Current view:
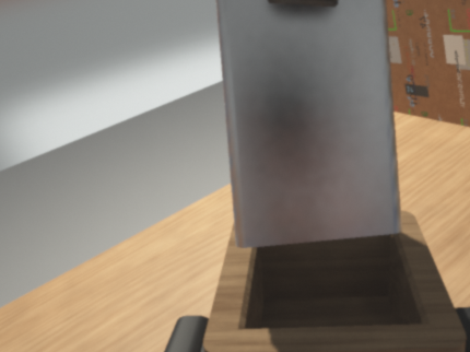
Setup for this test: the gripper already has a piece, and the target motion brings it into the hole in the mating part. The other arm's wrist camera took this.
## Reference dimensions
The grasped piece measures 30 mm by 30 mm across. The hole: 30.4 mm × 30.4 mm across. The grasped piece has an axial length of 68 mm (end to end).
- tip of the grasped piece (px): [314, 220]
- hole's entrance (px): [328, 267]
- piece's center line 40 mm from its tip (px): [299, 25]
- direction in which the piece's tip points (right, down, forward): [0.08, 1.00, 0.03]
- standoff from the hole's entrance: 7 mm
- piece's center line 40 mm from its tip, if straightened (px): [310, 24]
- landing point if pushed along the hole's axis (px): [315, 250]

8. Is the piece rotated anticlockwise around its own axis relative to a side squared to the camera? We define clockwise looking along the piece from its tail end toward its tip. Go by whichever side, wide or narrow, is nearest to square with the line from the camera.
yes

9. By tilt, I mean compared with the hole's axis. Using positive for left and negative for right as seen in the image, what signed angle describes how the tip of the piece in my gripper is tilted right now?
-4°

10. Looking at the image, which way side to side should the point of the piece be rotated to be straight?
Left

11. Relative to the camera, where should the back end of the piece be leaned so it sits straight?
Toward the camera

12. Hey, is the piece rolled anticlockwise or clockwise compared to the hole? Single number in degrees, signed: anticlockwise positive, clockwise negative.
4

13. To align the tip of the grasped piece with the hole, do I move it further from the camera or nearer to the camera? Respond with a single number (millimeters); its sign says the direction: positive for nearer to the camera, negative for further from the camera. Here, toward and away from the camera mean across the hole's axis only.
6

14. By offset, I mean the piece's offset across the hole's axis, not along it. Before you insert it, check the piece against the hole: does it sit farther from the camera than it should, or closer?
Farther
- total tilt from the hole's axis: 18 degrees
